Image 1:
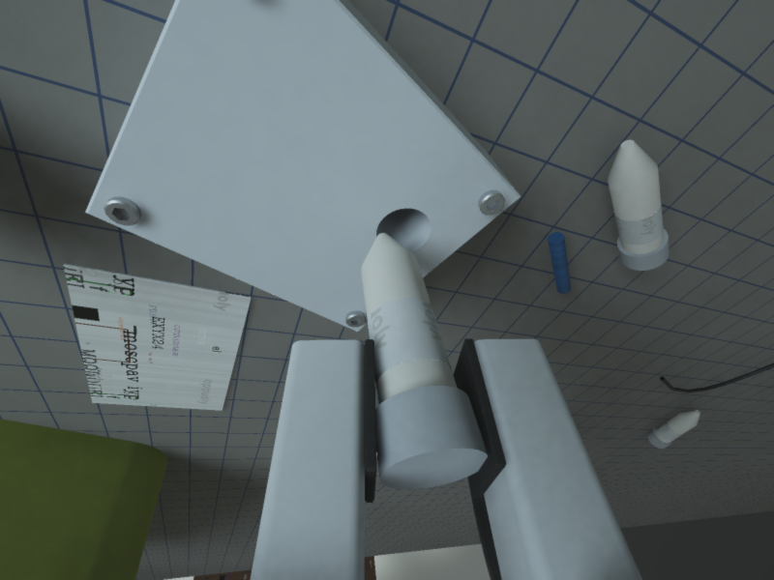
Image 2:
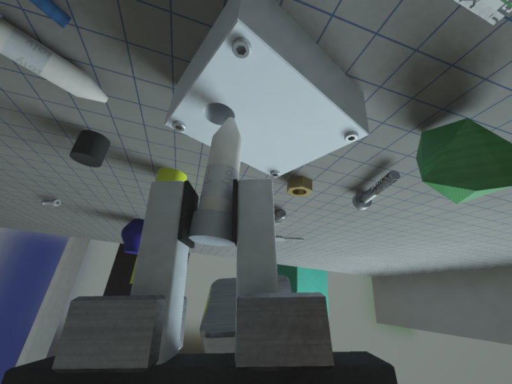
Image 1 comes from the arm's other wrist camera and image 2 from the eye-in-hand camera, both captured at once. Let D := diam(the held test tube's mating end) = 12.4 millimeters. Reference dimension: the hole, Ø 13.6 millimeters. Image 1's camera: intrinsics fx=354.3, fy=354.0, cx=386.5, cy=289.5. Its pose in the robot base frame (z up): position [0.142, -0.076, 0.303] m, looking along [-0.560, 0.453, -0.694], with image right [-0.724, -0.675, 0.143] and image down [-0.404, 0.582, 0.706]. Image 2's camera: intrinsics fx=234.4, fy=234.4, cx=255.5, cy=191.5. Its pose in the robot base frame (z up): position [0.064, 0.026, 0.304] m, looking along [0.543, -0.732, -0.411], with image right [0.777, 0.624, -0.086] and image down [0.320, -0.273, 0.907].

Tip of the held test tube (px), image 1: x=382, y=238
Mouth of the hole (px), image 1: x=403, y=232
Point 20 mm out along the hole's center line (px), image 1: x=421, y=290
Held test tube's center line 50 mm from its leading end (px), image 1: x=431, y=457
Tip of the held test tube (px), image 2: x=231, y=119
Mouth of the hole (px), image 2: x=219, y=114
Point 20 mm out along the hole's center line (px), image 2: x=211, y=153
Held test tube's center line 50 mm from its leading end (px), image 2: x=211, y=236
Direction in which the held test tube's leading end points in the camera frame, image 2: [0.09, -0.91, 0.41]
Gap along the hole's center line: 2.3 mm
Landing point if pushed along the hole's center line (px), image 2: x=231, y=115
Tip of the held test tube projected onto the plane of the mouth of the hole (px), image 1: x=381, y=232
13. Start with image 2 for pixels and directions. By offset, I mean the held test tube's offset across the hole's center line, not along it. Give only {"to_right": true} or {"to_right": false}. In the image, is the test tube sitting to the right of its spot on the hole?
{"to_right": true}
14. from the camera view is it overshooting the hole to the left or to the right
to the right
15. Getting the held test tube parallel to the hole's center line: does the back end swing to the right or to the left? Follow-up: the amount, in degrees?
0.0 degrees
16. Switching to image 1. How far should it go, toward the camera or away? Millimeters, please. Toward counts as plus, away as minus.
-1.6 mm
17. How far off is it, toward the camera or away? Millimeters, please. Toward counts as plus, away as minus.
+1.6 mm
